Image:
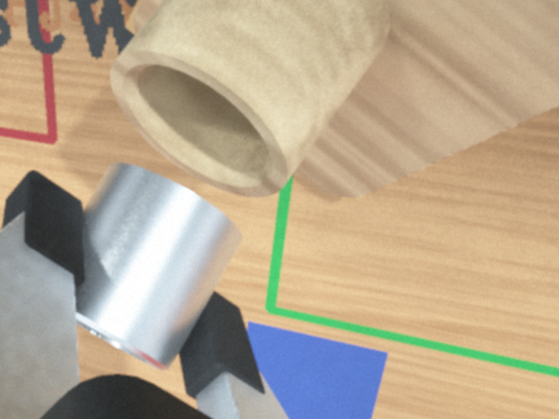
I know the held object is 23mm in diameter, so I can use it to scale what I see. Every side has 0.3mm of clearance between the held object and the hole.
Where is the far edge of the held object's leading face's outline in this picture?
x=163, y=215

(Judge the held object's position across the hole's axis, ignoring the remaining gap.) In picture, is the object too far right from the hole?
Yes

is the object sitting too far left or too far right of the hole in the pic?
too far right

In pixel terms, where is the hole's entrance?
x=194, y=128

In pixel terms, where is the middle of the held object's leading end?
x=174, y=203

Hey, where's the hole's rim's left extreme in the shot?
x=132, y=82

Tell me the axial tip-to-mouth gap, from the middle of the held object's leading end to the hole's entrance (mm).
10.9 mm

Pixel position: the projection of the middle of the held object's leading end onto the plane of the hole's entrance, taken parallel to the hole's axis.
x=214, y=150

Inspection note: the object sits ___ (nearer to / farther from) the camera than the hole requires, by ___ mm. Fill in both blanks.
Farther from, 1.9 mm

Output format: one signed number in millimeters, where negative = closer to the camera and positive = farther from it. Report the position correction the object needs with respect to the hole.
-1.9

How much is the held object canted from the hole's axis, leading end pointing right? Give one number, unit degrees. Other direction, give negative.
-6.7

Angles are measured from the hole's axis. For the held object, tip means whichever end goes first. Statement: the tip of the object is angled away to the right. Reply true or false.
false

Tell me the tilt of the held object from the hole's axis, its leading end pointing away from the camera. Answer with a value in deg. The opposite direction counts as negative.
-6.9

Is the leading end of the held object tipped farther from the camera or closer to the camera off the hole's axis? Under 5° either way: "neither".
closer
